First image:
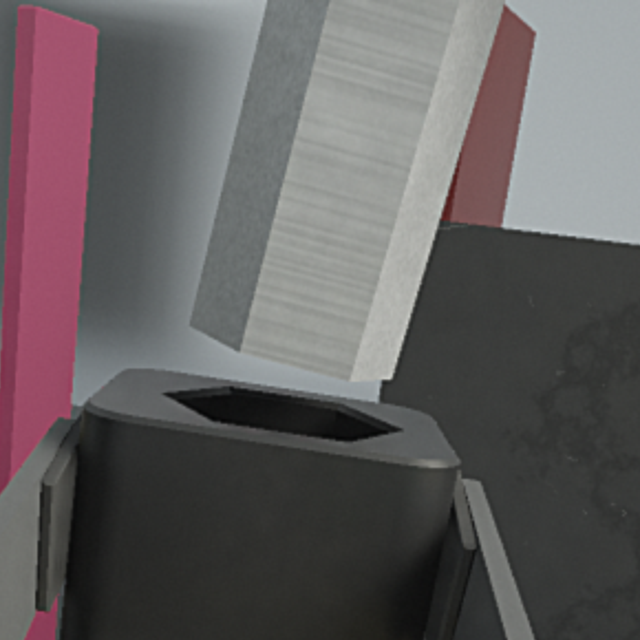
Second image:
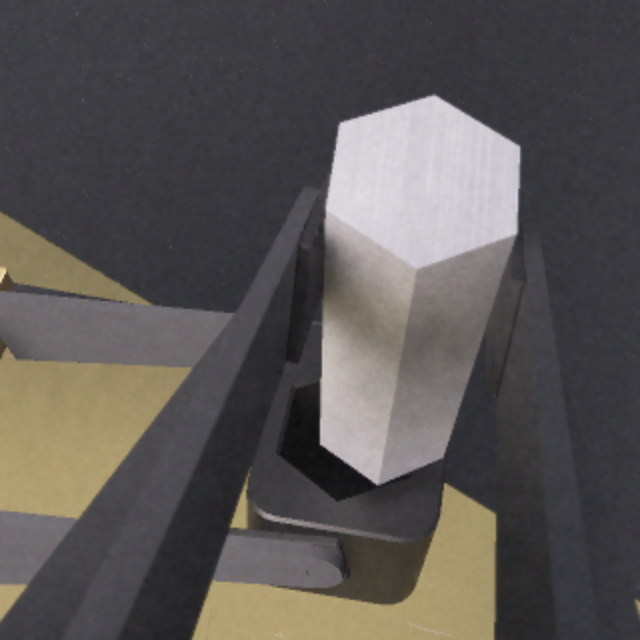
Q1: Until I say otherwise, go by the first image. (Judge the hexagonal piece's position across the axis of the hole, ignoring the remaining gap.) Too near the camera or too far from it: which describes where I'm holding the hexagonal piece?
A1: Too far from it.
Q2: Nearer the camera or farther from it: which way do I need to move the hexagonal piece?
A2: Nearer the camera.
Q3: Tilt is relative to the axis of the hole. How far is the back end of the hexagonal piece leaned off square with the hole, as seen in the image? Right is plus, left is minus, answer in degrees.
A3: 6°
